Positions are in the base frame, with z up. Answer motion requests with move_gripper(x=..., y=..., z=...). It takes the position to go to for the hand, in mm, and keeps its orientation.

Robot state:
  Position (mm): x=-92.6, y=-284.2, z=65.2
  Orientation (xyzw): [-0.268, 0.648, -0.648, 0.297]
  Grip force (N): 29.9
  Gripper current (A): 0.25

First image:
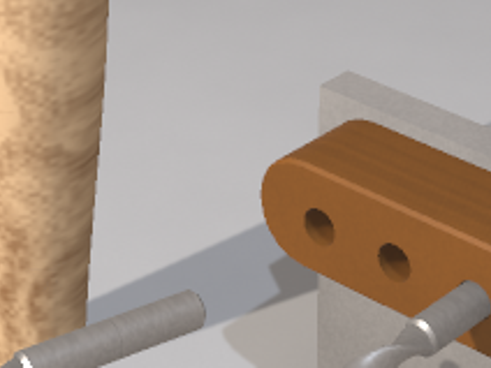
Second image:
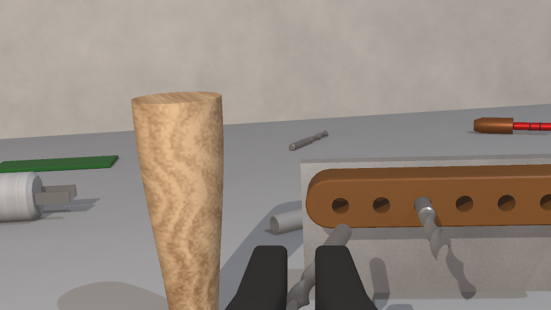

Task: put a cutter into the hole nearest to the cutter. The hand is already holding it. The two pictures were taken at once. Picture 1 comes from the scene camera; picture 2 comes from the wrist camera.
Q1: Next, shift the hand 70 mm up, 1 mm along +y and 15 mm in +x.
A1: move_gripper(x=-77.6, y=-283.2, z=135.2)
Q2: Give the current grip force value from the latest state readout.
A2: 29.9 N
